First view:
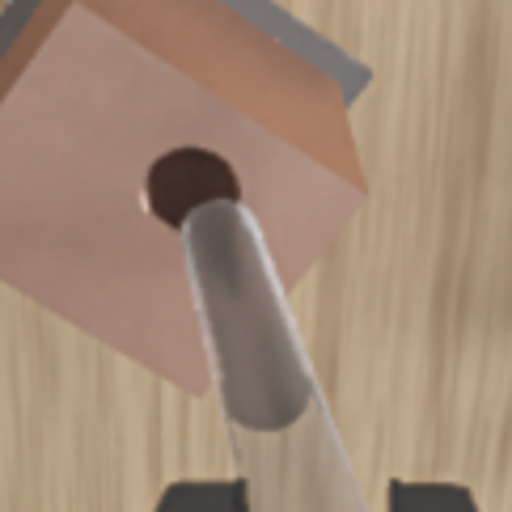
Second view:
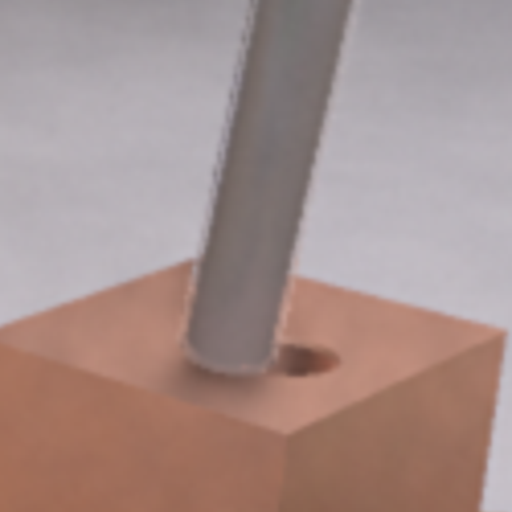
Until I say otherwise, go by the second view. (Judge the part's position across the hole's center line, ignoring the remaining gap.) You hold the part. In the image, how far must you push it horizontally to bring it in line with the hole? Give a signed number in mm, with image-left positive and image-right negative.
-6 mm
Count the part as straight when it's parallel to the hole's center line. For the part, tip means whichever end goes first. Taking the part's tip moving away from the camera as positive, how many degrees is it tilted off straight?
5°
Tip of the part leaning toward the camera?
No
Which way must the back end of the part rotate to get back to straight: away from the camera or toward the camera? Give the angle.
Away from the camera, 5°
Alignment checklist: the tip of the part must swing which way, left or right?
right
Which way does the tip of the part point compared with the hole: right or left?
Left
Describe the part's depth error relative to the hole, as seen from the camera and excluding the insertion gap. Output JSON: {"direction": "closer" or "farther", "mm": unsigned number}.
{"direction": "closer", "mm": 5}
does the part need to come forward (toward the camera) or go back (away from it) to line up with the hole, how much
back, 5 mm
